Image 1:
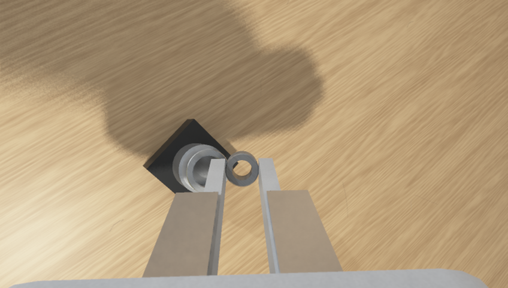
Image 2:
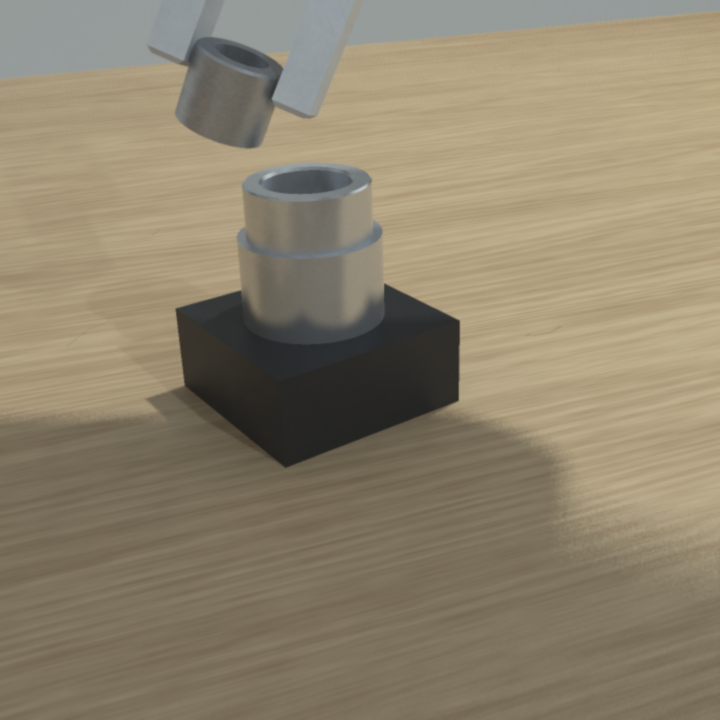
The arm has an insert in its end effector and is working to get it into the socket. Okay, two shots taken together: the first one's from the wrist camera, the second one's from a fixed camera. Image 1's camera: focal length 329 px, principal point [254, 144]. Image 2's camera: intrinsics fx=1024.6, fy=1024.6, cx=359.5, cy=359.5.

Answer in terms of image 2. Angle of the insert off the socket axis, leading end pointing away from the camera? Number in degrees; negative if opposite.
+6

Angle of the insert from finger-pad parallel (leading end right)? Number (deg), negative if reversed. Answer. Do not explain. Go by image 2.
0

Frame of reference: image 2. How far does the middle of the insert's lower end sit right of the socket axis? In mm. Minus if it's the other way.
-17.2

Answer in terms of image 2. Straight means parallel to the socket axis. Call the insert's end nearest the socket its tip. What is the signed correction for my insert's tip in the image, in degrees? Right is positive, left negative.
22°

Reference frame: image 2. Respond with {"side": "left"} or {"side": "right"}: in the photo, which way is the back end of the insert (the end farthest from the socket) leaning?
{"side": "right"}
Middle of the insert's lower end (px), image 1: [242, 166]
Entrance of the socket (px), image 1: [208, 171]
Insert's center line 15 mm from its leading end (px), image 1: [242, 170]
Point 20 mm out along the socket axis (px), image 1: [219, 176]
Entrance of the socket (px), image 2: [306, 179]
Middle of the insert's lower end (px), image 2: [219, 126]
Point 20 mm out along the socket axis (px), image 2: [301, 82]
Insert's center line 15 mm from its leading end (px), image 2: [241, 57]
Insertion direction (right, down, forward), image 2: [0.03, 0.90, 0.44]
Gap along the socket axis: 11.7 mm
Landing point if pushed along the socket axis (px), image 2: [224, 182]
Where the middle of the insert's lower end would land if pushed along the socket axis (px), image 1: [234, 164]

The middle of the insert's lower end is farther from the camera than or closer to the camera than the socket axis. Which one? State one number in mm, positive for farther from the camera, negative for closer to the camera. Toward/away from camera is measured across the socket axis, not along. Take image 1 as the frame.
+14.5

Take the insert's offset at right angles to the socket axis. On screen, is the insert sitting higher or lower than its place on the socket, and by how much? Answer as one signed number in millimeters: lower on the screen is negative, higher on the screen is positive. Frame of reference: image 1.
+9.2 mm
